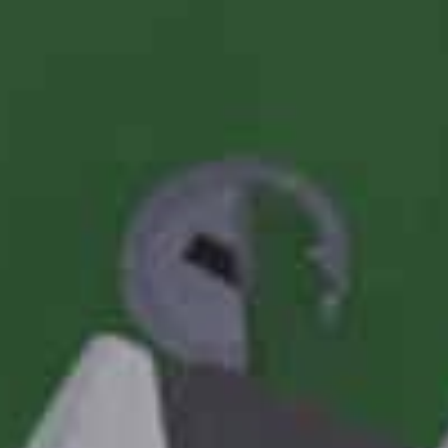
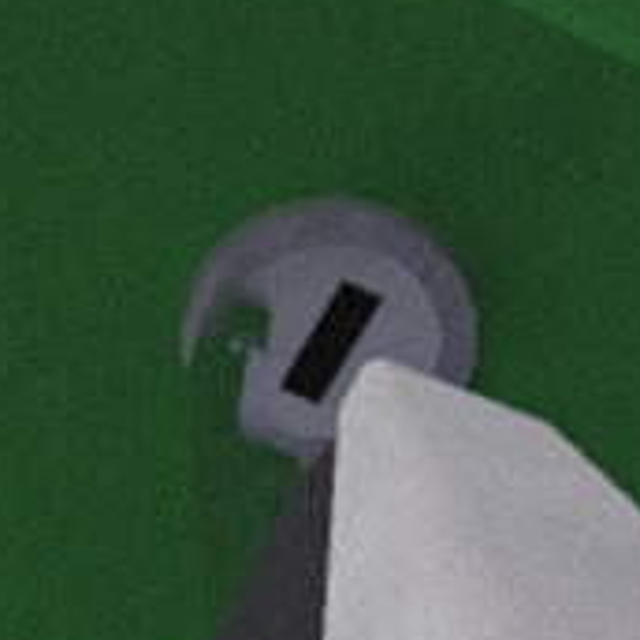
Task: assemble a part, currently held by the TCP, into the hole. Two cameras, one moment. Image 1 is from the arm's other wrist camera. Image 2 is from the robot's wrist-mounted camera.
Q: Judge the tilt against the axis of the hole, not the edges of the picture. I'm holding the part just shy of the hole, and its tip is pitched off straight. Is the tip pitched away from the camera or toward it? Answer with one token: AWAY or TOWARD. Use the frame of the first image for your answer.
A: TOWARD

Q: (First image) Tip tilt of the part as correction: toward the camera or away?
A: As correction, the tip should be tilted 2.5° away from the camera.

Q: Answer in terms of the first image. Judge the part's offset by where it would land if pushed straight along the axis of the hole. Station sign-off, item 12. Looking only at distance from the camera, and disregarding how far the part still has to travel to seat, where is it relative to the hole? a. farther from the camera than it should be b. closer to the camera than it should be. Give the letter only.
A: b

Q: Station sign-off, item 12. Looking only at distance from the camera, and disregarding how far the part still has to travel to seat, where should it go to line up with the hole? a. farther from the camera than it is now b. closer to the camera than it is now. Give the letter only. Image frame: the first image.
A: a

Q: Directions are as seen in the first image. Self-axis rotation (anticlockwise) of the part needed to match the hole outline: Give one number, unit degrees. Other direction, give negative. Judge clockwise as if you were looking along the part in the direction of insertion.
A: -2.0
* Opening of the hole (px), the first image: (234, 267)
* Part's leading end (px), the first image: (278, 198)
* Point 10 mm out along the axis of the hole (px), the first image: (234, 326)
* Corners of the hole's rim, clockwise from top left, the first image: (198, 228), (289, 277), (269, 306), (179, 257)
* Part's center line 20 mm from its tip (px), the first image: (297, 326)
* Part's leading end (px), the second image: (227, 302)
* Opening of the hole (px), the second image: (330, 342)
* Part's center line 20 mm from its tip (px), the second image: (247, 472)
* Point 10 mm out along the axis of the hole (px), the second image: (339, 431)
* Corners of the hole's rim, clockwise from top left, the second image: (342, 278), (384, 297), (318, 405), (276, 387)
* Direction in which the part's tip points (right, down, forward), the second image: [-0.13, -0.32, 0.94]
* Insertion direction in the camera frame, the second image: [-0.09, -0.36, 0.93]
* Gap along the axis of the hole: 0.2 mm
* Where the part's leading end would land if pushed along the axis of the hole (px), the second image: (227, 300)
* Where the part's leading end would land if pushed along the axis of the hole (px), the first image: (278, 197)
